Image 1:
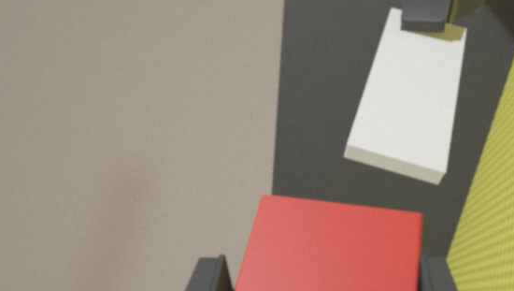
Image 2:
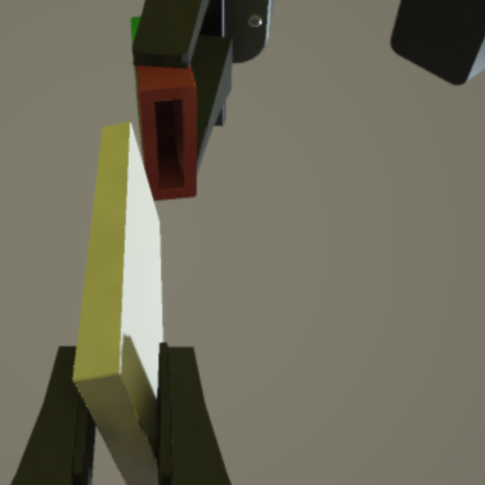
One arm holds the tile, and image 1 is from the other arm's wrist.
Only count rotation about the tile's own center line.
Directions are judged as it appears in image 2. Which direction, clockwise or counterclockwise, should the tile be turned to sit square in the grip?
clockwise
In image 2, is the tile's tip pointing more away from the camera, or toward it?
away
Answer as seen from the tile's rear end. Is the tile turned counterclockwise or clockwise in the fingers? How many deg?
counterclockwise, 14.3°
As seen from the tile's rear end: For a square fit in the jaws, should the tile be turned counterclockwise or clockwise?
clockwise
